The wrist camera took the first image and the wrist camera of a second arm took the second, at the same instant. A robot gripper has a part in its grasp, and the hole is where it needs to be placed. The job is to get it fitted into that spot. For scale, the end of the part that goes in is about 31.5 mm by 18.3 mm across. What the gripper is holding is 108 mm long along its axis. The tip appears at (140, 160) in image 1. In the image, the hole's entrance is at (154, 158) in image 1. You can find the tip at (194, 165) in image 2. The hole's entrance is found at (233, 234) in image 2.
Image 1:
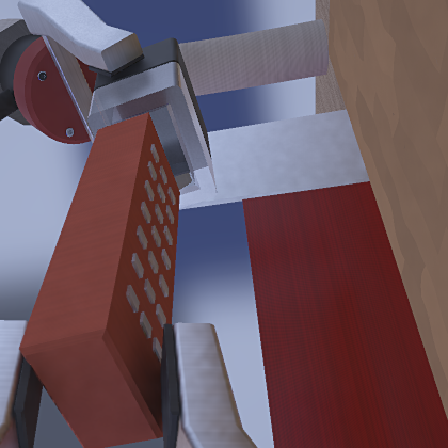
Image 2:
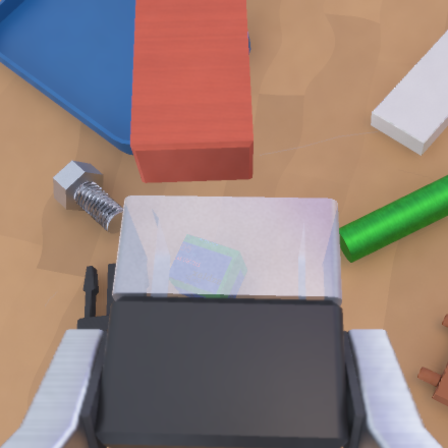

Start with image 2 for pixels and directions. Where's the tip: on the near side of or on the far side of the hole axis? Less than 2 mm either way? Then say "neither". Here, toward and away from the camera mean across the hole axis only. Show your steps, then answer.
Image 2: tip at (194, 165), hole at (233, 234)
Image 1: tip at (140, 160), hole at (154, 158)
Let g be the gap along the axis, d the offset away from image 2's camera, and s the offset to the right in image 2
s ≈ -11.1 mm
In image 2 it looks 18.0 mm out along the axis: 0.88 g - 0.47 d - 0.02 s = 18.0
In image 1 it looks -4.9 mm across the axis (right is positive): 0.91 d + 0.42 s = -4.9
Solving: g = 20.1 mm, d = -0.3 mm
Answer: neither
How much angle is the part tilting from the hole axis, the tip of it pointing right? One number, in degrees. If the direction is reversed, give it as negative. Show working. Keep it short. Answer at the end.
Tip at (194, 165)
50 mm back along its center line: (193, 22)
If it were straight, that would be at (205, 28)
The difference has a component of 11.6 px left
At about 3.31 px/mm, that's 11.6 / 3.31 = 3.5 mm
Its back end leans asin(3.5 / 50) = 4° that way, so its tip points right
Answer: 4
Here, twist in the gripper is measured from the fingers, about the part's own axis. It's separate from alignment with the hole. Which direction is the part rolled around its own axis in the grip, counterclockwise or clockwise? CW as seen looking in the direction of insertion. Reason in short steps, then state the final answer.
Across its tip, its midline runs from (140, 167) to (249, 164)
Square in the fingers, that would run from (148, 178) to (244, 152)
So it's rolled about 23° counterclockwise
Answer: counterclockwise
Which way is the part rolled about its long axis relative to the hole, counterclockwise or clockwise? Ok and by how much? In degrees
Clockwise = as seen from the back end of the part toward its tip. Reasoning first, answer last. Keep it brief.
Across its tip, its midline runs from (140, 167) to (249, 164)
Matched to the hole, that would run from (140, 168) to (249, 163)
So it's rolled about 1° counterclockwise
Answer: 1° counterclockwise
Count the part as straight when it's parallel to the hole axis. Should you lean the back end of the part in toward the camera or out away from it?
away
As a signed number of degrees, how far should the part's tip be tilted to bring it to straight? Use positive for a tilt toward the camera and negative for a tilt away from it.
+2°
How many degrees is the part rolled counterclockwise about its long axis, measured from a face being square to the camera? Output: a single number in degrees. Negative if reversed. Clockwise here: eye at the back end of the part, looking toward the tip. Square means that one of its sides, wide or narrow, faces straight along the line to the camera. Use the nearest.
-4
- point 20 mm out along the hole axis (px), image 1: (154, 185)
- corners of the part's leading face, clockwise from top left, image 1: (102, 130), (147, 114), (176, 189), (134, 201)
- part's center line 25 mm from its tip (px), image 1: (133, 195)
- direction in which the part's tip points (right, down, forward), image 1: [0.10, -0.57, 0.81]
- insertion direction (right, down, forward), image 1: [0.04, -0.61, 0.79]
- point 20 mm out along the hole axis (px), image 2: (235, 169)
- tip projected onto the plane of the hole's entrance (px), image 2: (190, 231)
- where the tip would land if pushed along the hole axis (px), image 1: (141, 134)
